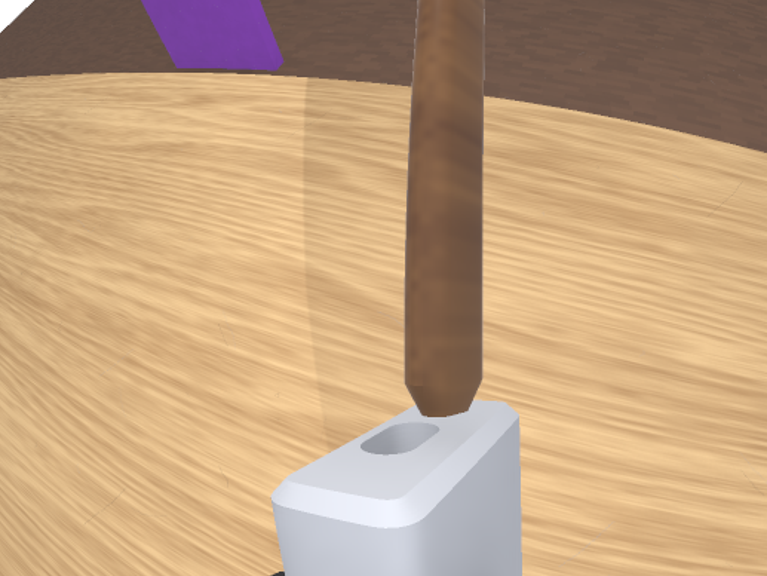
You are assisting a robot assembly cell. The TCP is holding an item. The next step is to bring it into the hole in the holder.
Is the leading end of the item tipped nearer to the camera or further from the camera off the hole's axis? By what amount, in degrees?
6.0 degrees nearer
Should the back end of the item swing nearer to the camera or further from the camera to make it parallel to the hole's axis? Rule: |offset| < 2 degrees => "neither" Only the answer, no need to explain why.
nearer
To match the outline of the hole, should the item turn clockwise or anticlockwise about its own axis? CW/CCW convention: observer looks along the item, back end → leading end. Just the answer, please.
anticlockwise
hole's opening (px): [401, 437]
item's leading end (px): [445, 412]
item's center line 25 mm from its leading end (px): [446, 215]
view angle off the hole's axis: 72.2 degrees
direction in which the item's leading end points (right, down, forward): [0.00, 1.00, -0.09]
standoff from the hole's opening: 3.2 mm
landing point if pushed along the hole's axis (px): [446, 436]
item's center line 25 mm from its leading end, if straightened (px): [439, 212]
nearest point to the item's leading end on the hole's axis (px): [399, 413]
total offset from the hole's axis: 5.8 mm
